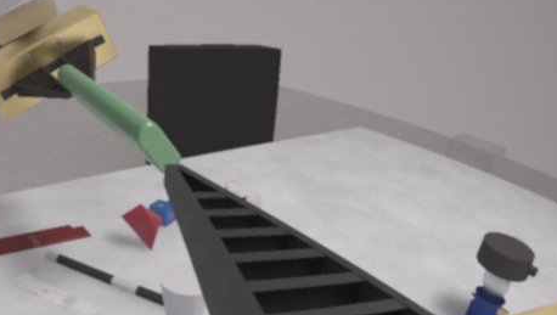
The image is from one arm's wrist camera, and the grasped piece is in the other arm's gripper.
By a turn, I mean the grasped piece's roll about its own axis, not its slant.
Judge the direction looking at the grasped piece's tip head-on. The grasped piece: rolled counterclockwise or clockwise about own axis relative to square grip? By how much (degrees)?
counterclockwise, 13.5°
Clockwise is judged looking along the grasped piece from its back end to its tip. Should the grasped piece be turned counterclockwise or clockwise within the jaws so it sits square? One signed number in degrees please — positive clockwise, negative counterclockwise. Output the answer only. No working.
-13.5
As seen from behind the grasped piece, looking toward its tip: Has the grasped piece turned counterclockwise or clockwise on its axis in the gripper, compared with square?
clockwise
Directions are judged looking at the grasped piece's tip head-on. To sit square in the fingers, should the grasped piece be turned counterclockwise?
no
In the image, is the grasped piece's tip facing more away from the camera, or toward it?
toward
